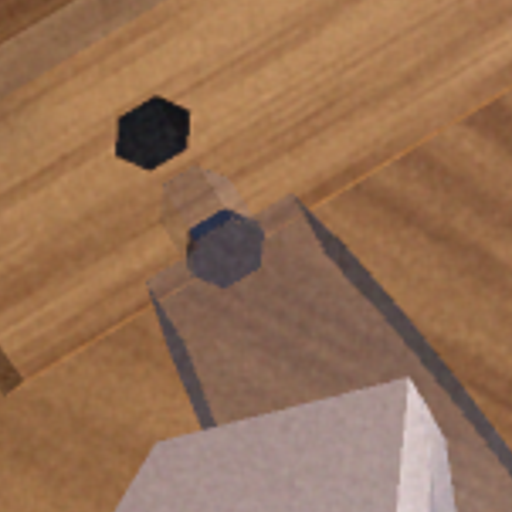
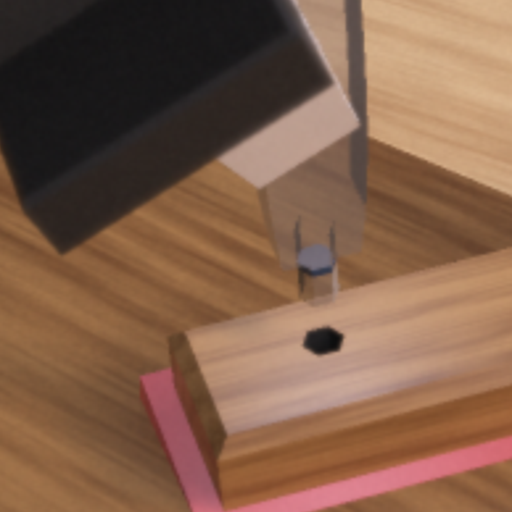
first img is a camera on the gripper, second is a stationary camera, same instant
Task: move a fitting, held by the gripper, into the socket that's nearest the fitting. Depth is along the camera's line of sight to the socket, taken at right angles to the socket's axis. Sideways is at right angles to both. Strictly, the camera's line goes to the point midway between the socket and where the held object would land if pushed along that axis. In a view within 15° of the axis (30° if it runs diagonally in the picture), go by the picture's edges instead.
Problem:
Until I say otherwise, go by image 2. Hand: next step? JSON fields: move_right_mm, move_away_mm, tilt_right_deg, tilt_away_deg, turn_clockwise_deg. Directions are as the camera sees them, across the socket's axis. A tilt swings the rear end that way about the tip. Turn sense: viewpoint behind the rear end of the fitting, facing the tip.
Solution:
{"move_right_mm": 0.0, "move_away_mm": 0.0, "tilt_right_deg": 0, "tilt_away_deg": 0, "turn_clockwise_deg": 0}
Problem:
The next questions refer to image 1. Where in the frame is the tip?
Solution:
[193, 198]
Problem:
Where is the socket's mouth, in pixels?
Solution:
[153, 133]
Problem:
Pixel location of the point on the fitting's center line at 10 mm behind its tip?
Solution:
[263, 309]
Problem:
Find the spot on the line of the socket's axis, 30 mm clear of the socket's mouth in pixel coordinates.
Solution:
[374, 486]
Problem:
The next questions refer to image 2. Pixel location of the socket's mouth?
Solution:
[323, 341]
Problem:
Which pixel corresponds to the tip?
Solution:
[319, 295]
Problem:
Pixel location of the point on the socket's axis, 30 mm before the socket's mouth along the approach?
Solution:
[304, 112]
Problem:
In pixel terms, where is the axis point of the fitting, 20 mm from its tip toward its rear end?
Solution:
[307, 141]
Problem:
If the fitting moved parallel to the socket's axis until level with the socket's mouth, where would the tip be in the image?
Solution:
[323, 341]
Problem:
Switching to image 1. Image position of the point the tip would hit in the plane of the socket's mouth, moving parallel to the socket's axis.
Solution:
[153, 133]
